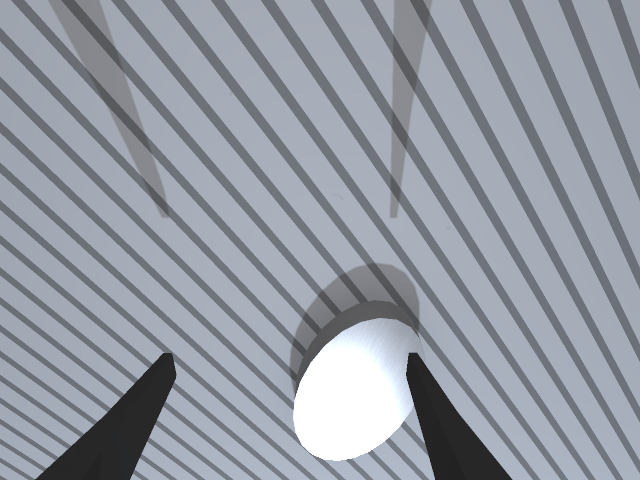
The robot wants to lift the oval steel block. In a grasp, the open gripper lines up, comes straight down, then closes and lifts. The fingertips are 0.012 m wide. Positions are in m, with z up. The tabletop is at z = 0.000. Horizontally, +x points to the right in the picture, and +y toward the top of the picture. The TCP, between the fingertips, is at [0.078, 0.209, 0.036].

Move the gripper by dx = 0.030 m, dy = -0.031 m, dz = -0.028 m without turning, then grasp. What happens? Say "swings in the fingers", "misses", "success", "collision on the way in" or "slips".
success

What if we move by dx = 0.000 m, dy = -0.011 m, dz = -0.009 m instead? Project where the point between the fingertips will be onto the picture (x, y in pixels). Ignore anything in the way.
[293, 368]

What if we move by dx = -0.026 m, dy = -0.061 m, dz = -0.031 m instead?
[249, 414]
